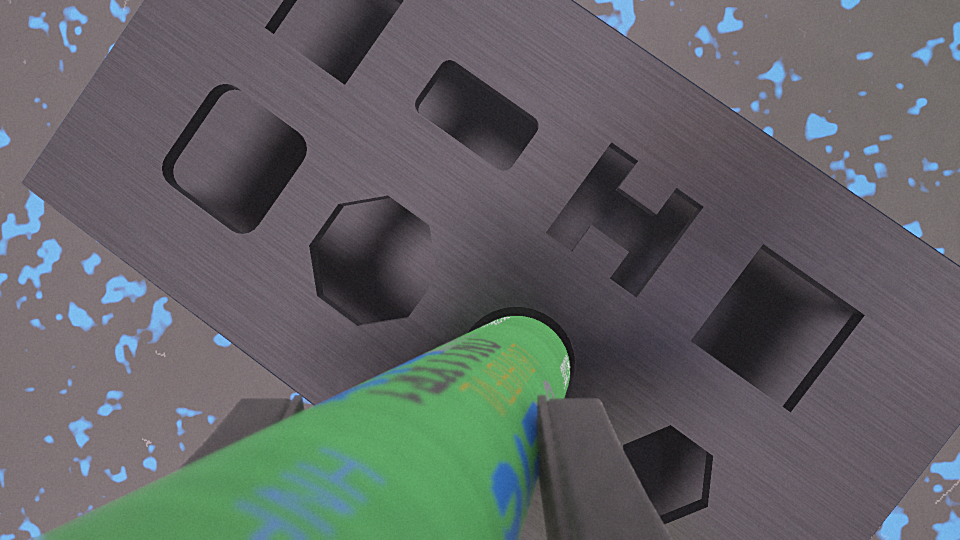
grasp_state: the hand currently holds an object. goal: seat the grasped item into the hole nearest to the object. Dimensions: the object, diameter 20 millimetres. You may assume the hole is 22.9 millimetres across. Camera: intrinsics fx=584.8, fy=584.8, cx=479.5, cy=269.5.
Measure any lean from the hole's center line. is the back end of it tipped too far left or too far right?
left
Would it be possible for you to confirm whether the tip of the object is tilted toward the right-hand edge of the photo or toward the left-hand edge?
It is tilted toward the right-hand edge.
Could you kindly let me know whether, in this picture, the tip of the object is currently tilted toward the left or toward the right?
The tip is tilted toward the right.
